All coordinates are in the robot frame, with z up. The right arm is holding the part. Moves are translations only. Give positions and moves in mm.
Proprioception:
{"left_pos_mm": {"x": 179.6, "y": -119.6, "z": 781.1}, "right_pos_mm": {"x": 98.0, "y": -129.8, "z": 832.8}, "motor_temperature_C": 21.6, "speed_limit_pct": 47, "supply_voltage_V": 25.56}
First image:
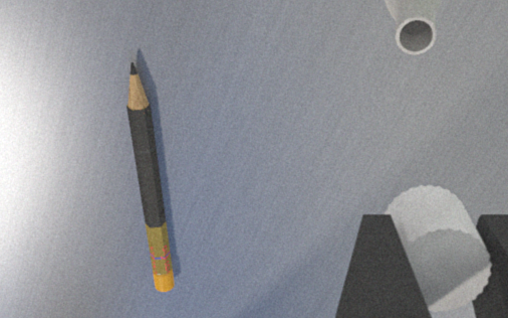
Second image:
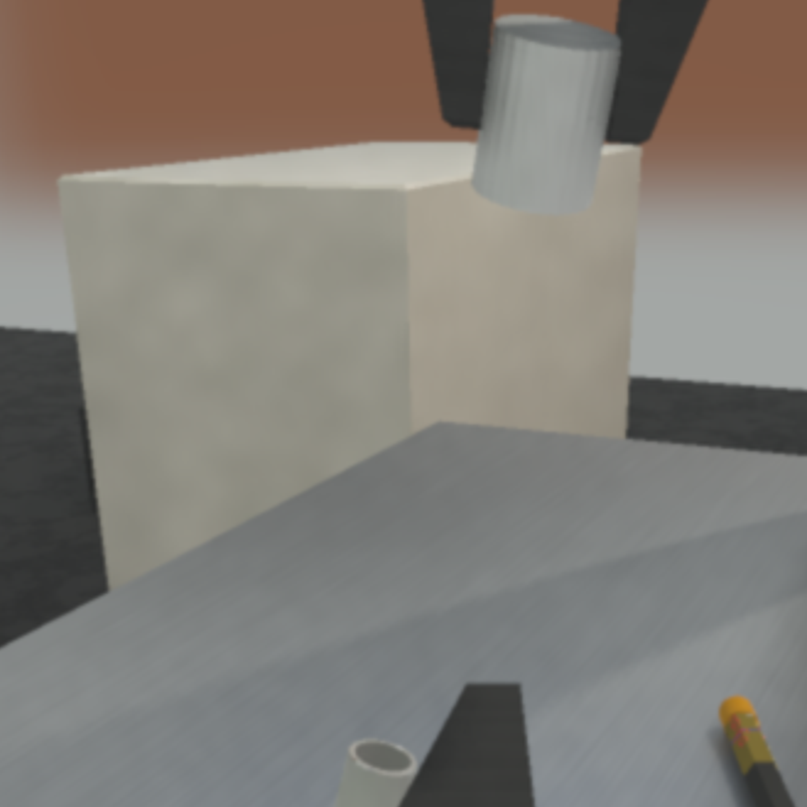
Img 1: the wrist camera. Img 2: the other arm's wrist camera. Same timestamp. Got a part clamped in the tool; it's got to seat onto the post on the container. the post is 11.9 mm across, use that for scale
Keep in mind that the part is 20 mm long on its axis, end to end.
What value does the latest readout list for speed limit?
47%

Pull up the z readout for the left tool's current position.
781.1 mm
